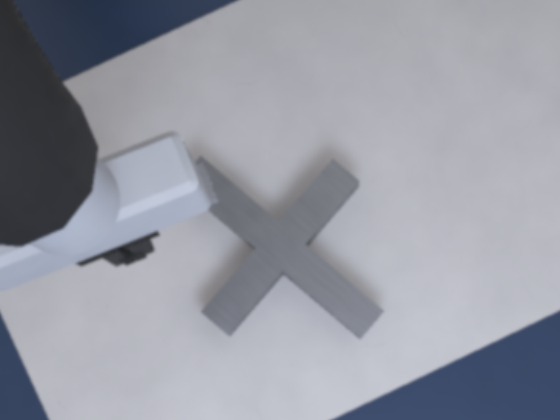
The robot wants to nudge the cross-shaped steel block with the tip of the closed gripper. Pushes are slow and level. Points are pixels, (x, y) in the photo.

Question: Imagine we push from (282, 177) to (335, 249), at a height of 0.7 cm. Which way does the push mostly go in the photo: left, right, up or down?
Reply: down

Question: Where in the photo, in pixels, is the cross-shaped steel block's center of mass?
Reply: (281, 248)

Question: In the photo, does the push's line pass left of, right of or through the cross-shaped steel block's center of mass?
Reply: Right of it

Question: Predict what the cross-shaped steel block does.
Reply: It slides, and turns clockwise by about 35° (seen from above).
